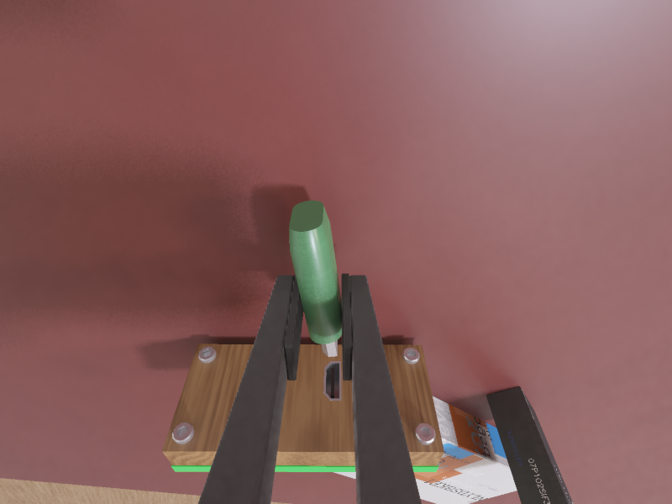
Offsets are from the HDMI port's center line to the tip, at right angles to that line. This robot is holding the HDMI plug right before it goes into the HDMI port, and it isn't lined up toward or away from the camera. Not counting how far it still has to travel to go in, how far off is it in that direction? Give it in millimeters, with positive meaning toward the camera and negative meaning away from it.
+1.5 mm

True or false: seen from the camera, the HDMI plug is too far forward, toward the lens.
True

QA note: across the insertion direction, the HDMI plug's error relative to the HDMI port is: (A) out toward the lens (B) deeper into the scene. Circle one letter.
A

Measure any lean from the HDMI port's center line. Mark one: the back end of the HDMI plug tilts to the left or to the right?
left

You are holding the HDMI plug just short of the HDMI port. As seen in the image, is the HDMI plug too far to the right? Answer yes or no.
No

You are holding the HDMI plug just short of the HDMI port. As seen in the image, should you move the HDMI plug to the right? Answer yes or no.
Yes

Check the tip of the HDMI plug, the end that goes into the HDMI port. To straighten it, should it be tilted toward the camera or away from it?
Away from it

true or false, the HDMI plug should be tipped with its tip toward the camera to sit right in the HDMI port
false

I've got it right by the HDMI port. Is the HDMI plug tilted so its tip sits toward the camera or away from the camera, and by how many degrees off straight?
Tip toward the camera, 8°
